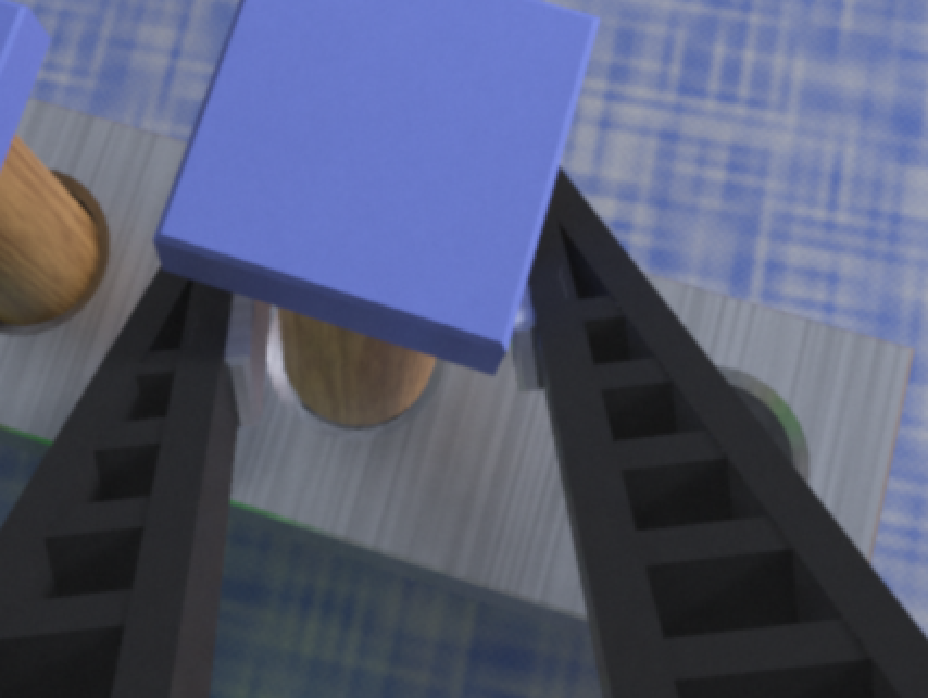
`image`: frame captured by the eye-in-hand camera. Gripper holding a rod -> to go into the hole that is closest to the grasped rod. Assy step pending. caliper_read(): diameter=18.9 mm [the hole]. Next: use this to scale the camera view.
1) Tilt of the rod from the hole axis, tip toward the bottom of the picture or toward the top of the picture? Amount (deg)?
0 degrees
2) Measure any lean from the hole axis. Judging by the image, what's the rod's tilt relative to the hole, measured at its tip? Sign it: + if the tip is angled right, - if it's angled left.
-6°
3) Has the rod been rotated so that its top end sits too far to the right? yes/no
yes
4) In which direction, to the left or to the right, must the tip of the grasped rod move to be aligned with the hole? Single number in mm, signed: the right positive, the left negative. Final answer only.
-1.5
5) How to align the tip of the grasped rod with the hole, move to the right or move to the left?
Left
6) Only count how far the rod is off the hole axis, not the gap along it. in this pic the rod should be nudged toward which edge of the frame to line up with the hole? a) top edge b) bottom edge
a
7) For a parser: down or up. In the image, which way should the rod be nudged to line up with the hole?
up
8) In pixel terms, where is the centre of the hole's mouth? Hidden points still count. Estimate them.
(355, 350)
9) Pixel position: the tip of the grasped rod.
(358, 347)
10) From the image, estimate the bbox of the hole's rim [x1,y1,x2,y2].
[280, 275, 431, 427]
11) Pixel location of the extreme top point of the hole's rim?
(355, 274)
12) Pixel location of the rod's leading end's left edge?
(281, 347)
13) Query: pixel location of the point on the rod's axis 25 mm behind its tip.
(363, 301)
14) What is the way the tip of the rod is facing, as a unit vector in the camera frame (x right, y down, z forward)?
[0.00, 0.38, 0.93]
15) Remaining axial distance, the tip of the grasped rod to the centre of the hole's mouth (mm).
Hard to tell from nearly end-on: roughly 3 to 27 mm. A side view would settle it.
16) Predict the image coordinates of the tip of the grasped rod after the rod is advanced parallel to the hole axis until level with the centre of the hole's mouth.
(367, 367)
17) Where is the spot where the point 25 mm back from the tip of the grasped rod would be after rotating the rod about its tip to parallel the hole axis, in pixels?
(337, 303)
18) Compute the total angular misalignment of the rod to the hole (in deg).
6
